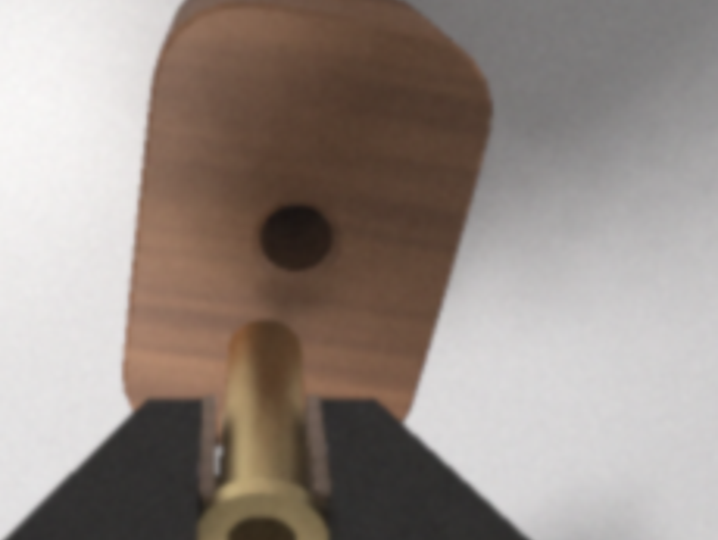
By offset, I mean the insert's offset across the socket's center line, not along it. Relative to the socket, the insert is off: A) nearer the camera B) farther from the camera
B
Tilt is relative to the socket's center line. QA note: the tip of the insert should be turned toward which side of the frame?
Left
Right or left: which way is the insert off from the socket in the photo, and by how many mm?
Left, 5.4 mm
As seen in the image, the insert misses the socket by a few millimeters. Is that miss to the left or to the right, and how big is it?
To the left, 5.4 mm
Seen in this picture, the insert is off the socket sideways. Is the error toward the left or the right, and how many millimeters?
Toward the left, 5.4 mm
